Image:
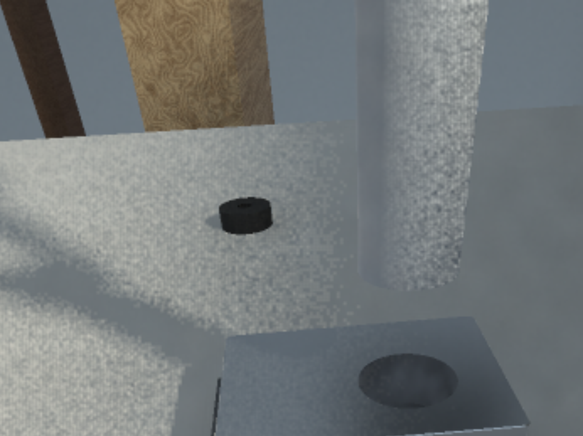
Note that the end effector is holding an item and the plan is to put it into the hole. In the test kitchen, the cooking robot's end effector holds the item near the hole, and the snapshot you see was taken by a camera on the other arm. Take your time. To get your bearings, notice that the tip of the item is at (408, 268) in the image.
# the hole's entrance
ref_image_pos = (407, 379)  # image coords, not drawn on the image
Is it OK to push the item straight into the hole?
Yes. It's lined up and straight, so guide it straight in.
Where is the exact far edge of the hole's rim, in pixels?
(408, 353)
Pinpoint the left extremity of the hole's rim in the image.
(358, 378)
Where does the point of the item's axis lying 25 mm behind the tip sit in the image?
(412, 185)
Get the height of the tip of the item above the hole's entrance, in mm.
42
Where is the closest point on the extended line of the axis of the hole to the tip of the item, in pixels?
(413, 268)
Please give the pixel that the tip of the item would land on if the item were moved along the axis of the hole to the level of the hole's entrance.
(403, 380)
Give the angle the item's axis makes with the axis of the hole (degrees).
0
